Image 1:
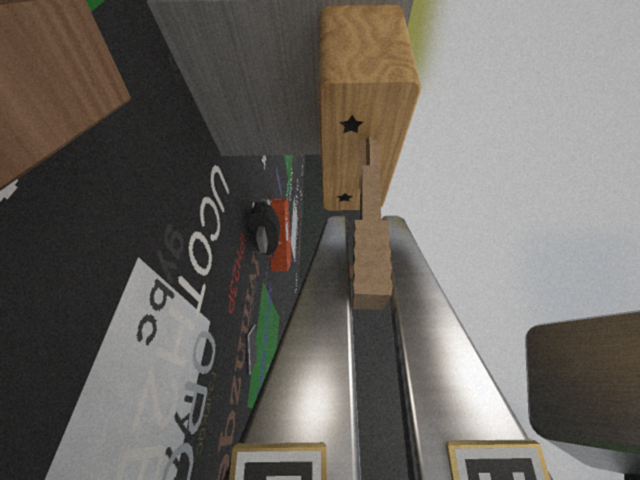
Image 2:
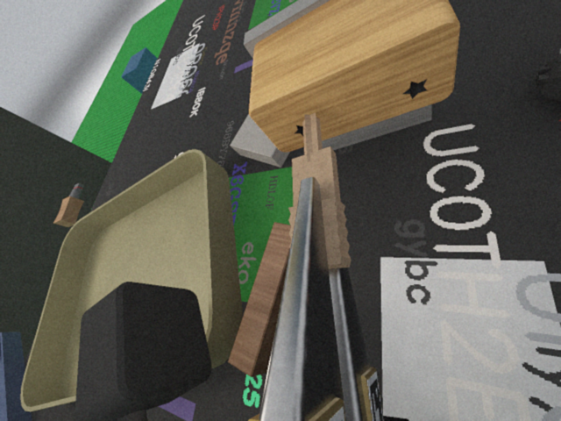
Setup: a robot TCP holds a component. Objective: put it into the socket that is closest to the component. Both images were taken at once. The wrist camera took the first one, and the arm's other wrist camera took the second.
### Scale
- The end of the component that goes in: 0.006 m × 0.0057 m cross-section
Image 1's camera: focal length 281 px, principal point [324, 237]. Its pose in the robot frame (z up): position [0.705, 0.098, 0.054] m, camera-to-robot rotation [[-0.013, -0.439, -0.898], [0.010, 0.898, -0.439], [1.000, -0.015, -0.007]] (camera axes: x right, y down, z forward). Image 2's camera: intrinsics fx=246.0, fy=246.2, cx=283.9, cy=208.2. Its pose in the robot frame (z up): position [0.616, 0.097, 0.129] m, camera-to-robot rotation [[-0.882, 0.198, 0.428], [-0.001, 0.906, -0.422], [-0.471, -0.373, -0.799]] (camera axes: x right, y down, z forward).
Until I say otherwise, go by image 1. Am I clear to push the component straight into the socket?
Not yet. Tilt the component's rear end 4° right, pivoting on its leading end. Roll it 3° clockwise, as seen from its rear end. Shift the component 0.5 cm left and 0.6 cm toward the camera. Then push it straight in.

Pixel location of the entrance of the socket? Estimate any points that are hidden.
[351, 125]

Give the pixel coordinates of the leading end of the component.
[368, 142]

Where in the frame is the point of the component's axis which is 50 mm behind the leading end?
[370, 298]

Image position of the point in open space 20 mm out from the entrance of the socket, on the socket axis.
[355, 178]

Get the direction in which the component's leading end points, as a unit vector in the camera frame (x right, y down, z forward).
[0.07, -0.89, 0.46]

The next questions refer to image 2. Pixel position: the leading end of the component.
[310, 118]

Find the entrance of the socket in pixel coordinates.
[303, 130]

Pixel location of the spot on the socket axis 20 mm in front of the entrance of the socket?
[305, 174]

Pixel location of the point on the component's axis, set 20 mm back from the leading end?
[314, 168]

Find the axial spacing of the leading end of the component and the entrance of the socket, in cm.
0.2 cm

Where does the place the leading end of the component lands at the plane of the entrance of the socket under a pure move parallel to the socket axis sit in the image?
[310, 114]

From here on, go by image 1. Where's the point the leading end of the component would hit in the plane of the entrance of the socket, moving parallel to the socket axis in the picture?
[368, 138]

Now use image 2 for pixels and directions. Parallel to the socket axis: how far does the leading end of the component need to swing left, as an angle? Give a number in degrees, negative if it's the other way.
0
